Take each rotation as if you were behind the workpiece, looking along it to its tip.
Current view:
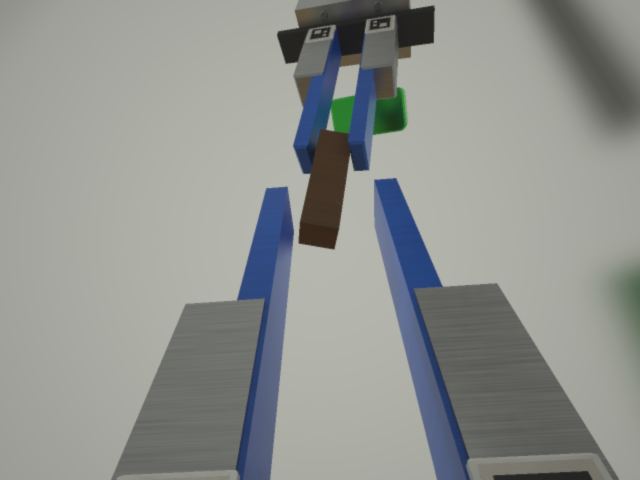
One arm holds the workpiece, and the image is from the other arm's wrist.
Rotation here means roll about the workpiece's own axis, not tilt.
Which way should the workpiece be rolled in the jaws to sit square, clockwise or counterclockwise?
Clockwise
